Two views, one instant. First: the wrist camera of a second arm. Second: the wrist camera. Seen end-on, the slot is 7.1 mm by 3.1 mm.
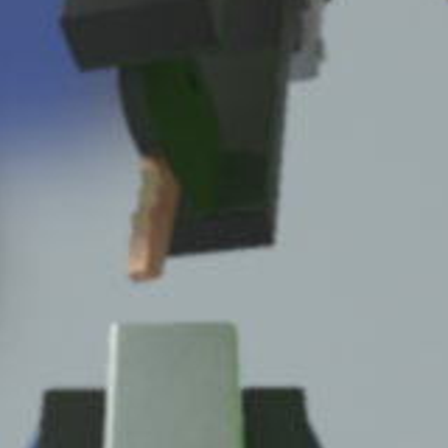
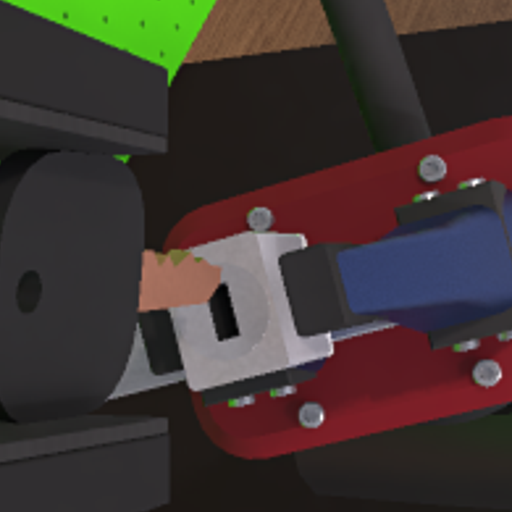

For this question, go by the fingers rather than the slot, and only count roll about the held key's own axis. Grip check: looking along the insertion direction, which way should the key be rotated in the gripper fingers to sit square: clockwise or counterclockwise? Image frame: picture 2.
Counterclockwise
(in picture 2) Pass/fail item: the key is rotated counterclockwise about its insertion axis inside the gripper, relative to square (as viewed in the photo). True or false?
False
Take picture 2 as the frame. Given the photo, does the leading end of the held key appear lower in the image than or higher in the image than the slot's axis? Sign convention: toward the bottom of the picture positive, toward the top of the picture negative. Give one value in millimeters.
-4.8
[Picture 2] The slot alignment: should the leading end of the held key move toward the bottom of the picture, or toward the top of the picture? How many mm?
Down, 4.8 mm
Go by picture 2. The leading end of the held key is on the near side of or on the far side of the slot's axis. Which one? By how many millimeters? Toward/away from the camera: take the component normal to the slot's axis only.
Near side, 3.3 mm
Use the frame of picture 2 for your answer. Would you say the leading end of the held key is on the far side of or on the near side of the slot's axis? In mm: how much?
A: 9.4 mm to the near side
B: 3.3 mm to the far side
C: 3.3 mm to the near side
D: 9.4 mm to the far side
C
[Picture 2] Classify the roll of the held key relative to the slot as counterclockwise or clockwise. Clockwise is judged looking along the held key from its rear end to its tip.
Clockwise
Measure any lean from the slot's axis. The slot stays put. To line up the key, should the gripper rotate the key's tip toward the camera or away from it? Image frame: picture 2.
Rotate the tip 7° away from the camera.
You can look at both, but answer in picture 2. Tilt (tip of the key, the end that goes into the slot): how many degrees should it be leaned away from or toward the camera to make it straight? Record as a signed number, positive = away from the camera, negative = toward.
7°
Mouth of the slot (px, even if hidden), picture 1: (174, 377)
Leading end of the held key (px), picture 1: (139, 276)
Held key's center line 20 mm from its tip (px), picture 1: (161, 171)
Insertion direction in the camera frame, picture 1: [0.01, 0.73, -0.68]
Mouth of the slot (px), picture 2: (222, 311)
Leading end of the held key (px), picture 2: (211, 273)
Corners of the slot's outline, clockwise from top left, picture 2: (204, 287), (226, 281), (240, 335), (218, 341)
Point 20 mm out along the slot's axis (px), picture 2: (165, 318)
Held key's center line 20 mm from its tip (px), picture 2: (126, 280)
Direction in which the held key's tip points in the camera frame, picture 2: [0.45, -0.05, 0.89]
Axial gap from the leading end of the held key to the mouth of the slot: 12.5 mm
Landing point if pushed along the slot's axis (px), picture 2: (244, 272)
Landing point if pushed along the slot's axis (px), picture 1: (136, 353)
